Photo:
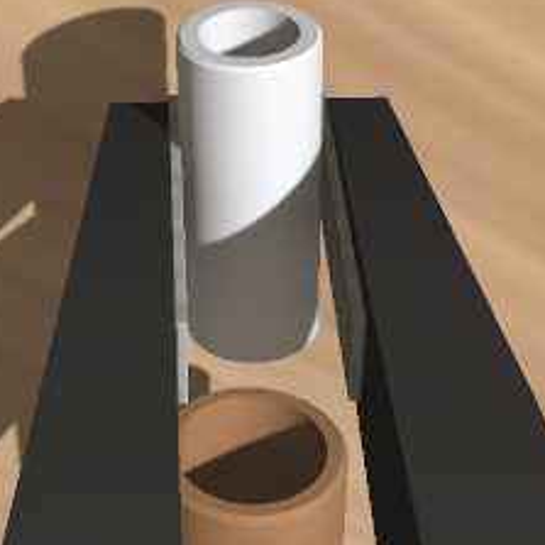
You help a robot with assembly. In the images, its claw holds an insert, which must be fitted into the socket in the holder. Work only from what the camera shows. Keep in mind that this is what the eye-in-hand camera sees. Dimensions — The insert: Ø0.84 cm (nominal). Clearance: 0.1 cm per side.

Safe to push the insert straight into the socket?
Yes. It's lined up and straight, so push it straight in.
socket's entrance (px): (250, 448)
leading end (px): (252, 320)
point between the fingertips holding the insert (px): (246, 130)
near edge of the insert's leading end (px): (251, 363)
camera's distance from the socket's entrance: 11.2 cm
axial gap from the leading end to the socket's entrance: 11.0 mm
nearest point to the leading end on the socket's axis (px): (252, 321)
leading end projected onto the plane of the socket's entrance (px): (250, 447)
